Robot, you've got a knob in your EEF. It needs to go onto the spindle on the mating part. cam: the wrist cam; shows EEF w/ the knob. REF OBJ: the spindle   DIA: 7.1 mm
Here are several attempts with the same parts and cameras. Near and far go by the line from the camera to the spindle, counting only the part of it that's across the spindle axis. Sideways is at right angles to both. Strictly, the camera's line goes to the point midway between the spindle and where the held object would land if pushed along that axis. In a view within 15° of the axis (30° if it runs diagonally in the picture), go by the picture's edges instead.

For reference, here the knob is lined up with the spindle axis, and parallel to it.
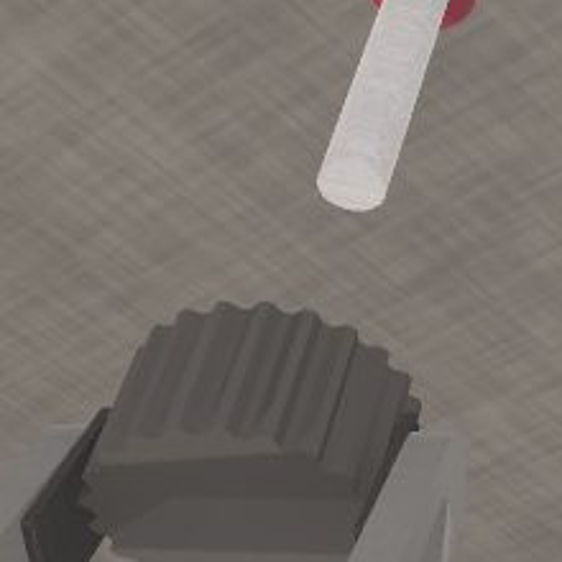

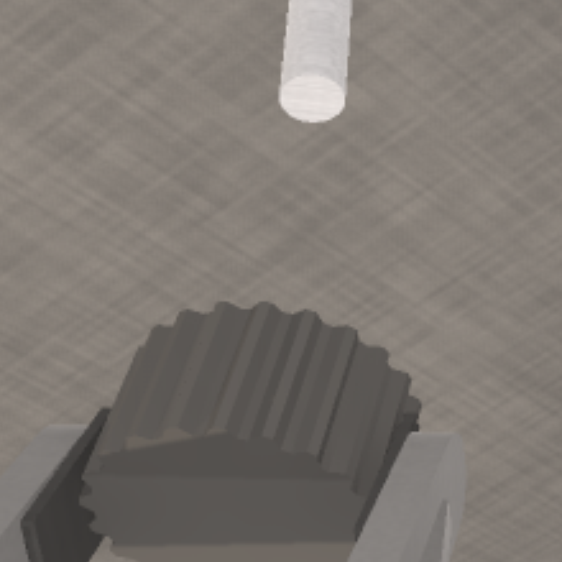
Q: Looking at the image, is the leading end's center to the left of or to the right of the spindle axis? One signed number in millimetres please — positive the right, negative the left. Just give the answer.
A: -0.7
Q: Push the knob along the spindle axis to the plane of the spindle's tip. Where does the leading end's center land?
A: [307, 80]
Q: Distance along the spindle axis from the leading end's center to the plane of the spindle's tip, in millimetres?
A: 44.5 mm

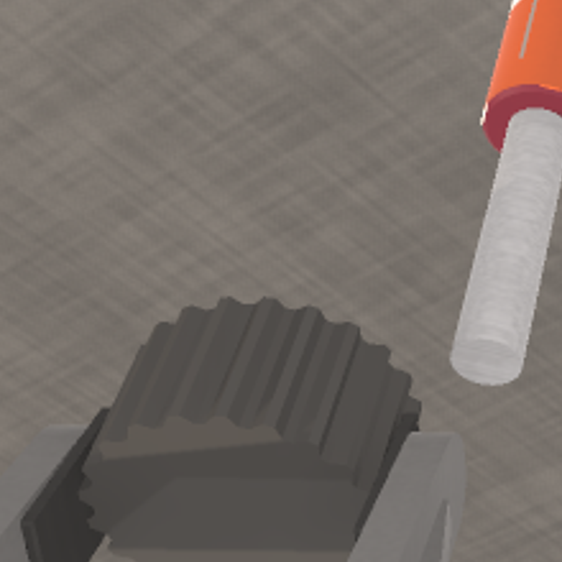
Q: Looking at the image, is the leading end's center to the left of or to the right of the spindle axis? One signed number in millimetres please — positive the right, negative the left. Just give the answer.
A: -17.6
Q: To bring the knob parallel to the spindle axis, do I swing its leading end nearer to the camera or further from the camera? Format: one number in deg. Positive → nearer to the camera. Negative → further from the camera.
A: 4
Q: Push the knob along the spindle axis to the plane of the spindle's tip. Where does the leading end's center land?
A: [306, 318]
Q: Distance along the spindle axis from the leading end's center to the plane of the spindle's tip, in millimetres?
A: 9.7 mm

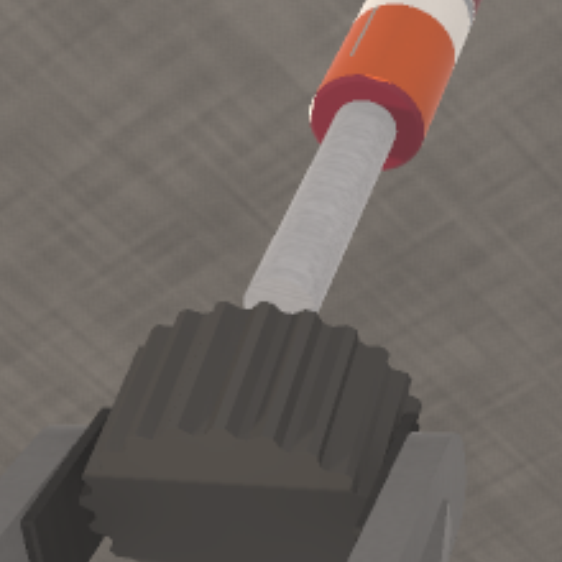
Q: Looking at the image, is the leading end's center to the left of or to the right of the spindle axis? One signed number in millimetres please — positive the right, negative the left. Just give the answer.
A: 3.4
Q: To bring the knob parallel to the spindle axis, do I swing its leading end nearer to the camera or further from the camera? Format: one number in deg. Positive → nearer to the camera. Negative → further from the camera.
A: -9
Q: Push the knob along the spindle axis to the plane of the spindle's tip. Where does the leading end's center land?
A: [317, 308]
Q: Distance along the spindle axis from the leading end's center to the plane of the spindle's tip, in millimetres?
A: 13.0 mm

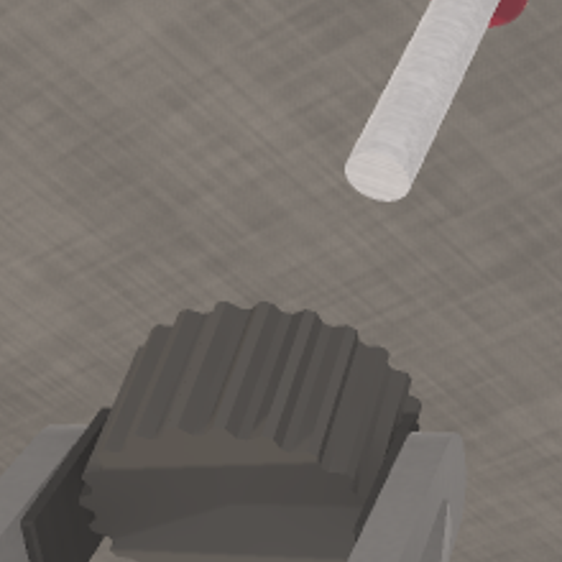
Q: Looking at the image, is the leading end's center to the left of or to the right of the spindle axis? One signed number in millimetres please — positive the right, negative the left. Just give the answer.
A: 0.9
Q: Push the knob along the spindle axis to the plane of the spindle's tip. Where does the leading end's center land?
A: [389, 172]
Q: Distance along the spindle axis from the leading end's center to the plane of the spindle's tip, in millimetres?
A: 30.5 mm

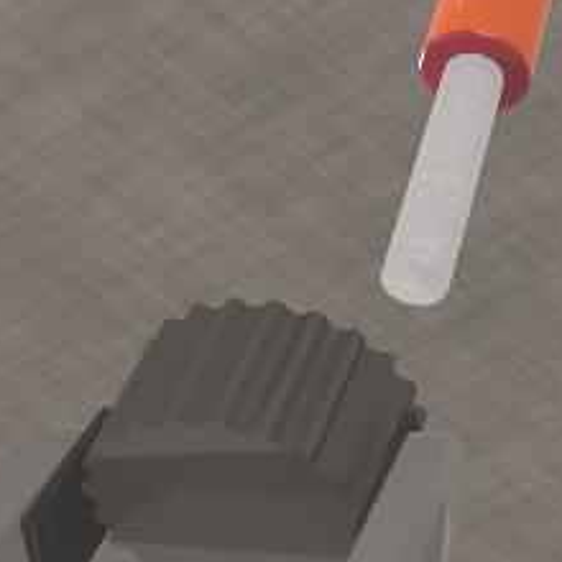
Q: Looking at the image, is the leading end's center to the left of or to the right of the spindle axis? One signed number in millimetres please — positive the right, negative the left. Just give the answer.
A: -8.4
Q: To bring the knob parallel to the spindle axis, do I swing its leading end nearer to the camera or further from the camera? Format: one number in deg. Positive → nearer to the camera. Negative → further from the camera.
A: 0
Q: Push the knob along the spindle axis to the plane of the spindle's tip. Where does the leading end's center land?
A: [346, 224]
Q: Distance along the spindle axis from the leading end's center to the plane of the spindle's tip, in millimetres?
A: 22.4 mm

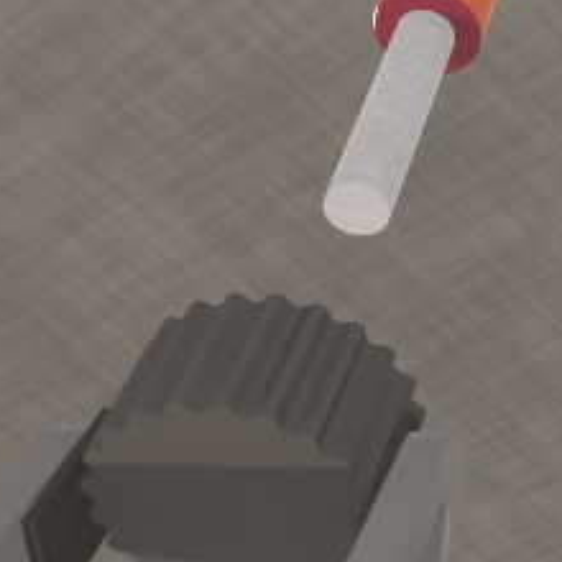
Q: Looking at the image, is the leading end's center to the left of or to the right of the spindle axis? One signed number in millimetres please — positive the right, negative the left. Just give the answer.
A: 0.3
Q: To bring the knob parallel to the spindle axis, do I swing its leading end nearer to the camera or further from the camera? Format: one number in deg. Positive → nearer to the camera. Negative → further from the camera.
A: 1
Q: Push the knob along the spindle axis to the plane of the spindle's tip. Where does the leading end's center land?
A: [362, 202]
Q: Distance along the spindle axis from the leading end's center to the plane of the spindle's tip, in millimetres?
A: 28.8 mm

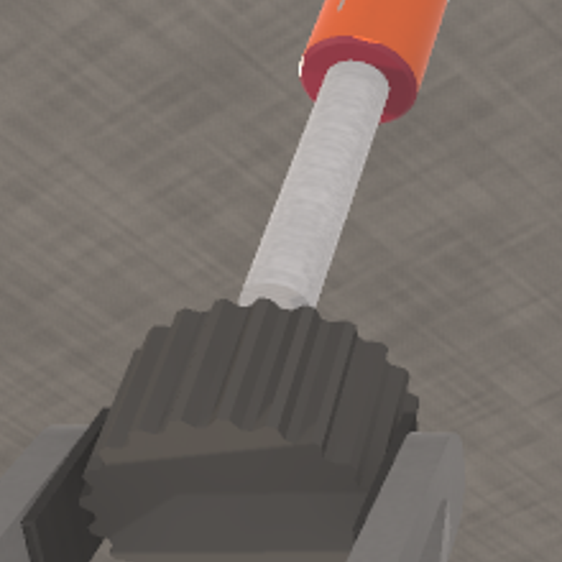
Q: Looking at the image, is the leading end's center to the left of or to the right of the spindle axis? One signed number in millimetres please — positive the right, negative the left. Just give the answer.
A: 2.8
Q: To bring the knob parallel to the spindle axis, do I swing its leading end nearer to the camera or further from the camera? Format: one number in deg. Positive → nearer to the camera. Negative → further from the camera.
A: 3
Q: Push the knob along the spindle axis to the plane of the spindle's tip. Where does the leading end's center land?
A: [309, 300]
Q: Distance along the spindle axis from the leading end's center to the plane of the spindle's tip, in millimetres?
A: 12.0 mm
